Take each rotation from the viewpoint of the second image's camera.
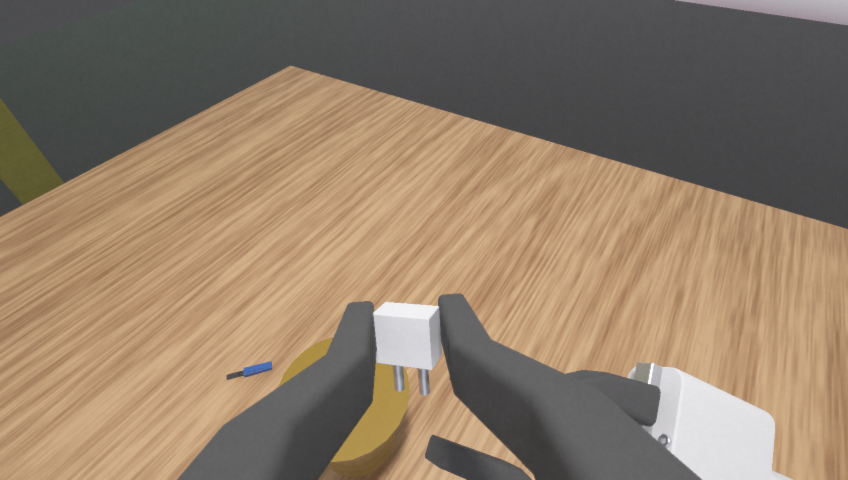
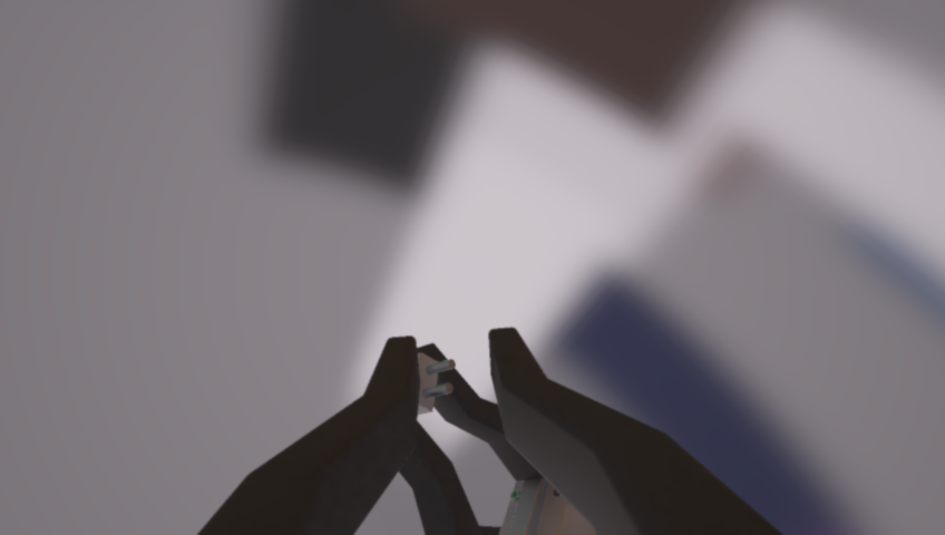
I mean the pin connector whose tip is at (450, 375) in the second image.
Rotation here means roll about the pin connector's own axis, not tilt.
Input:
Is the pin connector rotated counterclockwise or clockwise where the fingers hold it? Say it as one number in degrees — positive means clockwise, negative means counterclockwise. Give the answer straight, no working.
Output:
-24
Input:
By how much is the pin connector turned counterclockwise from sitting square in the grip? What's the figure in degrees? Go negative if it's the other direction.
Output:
24
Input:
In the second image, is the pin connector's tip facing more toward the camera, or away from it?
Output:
toward
